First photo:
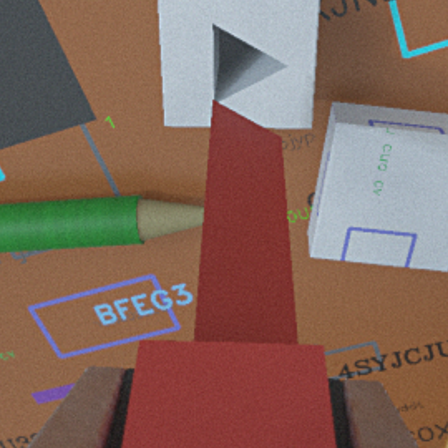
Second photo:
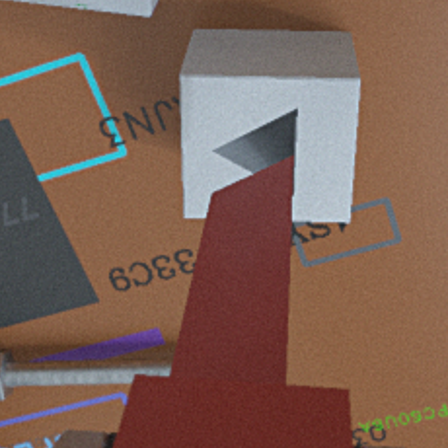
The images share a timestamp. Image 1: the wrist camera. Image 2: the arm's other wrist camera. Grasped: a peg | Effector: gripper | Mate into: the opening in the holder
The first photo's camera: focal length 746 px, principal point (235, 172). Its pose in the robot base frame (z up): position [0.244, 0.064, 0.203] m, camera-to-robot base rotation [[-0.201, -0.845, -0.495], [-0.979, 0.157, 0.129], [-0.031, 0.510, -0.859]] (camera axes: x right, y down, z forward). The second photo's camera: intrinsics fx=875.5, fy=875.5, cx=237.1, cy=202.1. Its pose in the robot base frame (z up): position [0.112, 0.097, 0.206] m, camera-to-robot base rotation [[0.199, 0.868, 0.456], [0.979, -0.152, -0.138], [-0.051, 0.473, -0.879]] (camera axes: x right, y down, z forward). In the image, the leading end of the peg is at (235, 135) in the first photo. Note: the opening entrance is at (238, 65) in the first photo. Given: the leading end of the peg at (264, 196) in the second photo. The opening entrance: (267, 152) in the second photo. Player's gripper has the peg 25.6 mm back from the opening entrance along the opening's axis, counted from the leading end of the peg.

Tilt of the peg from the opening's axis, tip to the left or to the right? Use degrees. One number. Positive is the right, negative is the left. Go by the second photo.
1.2
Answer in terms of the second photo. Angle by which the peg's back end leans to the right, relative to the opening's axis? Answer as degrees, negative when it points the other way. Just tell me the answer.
-1.2
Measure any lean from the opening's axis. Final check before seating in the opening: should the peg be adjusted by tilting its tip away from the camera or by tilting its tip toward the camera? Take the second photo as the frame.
It should be adjusted by tilting its tip 2.5° toward the camera.
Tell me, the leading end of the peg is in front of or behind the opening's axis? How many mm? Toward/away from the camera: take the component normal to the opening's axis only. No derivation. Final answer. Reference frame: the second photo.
4 mm in front
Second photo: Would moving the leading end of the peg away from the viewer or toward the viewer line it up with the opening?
Away
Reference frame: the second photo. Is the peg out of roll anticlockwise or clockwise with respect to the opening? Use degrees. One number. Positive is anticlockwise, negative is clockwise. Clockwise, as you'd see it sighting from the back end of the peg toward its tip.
-1.6
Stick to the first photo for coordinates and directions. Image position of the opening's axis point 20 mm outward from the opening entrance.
(235, 105)
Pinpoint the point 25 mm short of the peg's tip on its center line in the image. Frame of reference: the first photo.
(233, 212)
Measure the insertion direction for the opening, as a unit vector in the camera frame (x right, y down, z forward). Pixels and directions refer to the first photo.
[0.03, -0.51, 0.86]
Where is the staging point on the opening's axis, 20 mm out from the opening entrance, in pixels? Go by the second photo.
(265, 200)
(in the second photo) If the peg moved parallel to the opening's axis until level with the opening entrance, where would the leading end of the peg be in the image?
(267, 134)
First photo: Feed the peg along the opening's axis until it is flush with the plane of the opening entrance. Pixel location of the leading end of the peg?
(238, 81)
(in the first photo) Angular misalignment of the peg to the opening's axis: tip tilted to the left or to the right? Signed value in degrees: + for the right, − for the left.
-1.3
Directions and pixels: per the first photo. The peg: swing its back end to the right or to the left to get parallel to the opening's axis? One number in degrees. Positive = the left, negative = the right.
1.3
